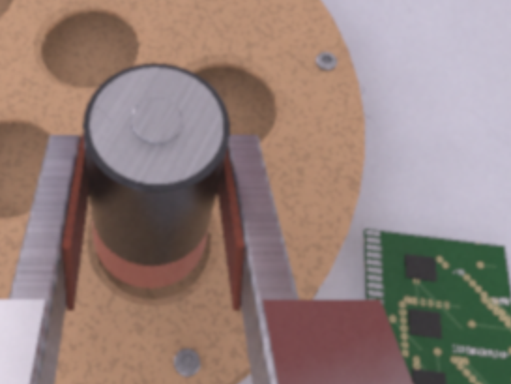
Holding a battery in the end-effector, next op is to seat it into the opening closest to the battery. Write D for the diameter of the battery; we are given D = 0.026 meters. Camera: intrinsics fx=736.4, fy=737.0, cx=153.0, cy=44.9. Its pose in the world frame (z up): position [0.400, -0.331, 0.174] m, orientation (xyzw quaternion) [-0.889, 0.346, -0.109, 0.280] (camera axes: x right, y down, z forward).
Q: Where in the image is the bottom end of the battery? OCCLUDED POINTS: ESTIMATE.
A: [149, 232]

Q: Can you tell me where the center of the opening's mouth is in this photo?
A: [153, 238]

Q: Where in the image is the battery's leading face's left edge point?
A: [93, 231]

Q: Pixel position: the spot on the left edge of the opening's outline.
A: [95, 238]

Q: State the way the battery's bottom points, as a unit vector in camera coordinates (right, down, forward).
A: [-0.03, 0.59, 0.81]

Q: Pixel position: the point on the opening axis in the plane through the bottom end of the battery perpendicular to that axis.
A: [153, 224]

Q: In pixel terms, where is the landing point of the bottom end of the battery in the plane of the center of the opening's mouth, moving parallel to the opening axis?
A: [149, 245]

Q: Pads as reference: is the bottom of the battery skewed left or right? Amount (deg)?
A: Left, 2 degrees

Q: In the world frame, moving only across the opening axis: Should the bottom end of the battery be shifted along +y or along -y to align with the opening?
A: +y

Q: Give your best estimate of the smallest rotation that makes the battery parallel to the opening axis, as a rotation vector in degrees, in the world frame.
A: [0, -2, 0]

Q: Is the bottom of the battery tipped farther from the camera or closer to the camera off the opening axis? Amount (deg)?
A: Closer, 1 degree

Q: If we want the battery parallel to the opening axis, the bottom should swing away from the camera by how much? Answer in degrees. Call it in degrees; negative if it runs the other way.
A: 1

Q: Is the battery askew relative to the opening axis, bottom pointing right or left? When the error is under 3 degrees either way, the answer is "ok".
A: ok

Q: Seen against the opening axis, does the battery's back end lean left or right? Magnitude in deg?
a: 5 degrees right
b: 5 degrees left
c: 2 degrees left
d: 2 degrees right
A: d

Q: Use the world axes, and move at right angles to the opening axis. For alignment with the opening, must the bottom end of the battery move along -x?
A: No

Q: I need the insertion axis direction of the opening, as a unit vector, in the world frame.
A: [0.00, 0.00, -1.00]
